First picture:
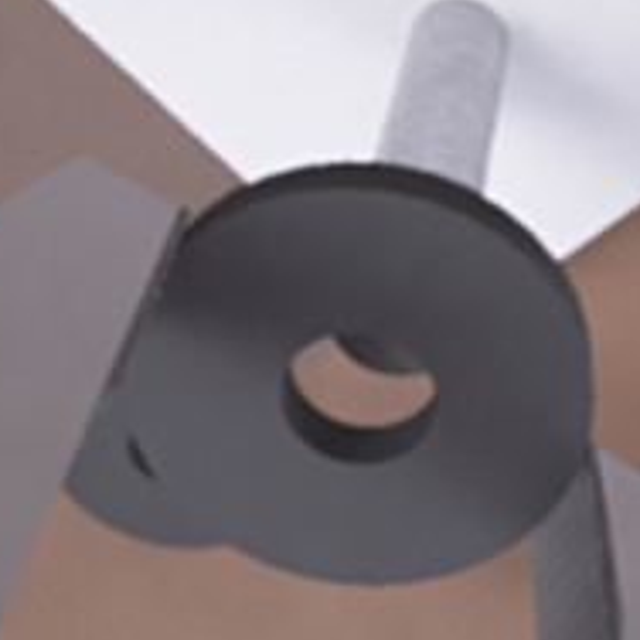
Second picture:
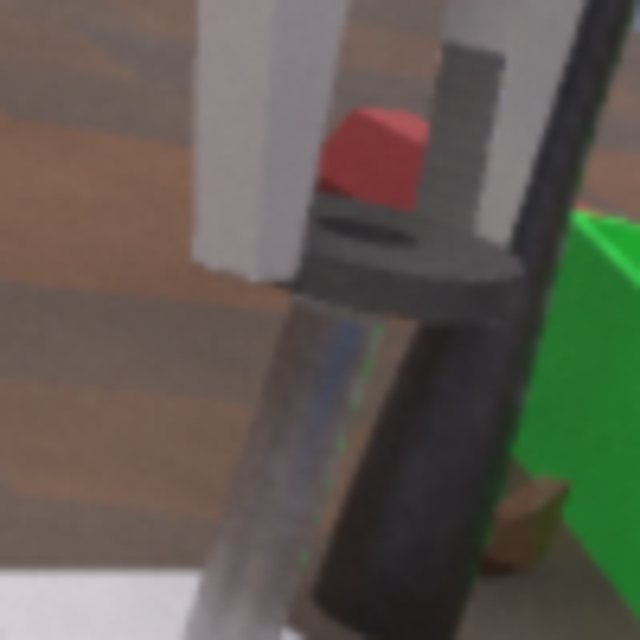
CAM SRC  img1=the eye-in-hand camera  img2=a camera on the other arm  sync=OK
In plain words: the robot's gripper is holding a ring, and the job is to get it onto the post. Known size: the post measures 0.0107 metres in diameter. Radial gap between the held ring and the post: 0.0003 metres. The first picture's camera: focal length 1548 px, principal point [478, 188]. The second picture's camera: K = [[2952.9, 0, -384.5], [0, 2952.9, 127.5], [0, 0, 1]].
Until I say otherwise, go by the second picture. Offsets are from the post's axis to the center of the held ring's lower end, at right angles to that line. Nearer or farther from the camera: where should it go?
farther

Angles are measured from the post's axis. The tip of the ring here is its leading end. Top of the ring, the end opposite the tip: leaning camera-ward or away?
Away
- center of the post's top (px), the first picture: [395, 321]
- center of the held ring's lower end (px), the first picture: [365, 363]
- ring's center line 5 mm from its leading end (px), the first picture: [358, 400]
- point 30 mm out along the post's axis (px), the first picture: [328, 610]
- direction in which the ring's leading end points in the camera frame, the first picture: [0.05, -0.44, 0.90]
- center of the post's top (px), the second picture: [339, 307]
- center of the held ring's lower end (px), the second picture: [357, 274]
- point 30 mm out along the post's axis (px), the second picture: [422, 55]
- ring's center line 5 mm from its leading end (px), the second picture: [367, 231]
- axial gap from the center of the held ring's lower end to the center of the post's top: 5 mm
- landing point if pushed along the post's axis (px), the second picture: [344, 312]
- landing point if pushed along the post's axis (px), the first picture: [374, 327]
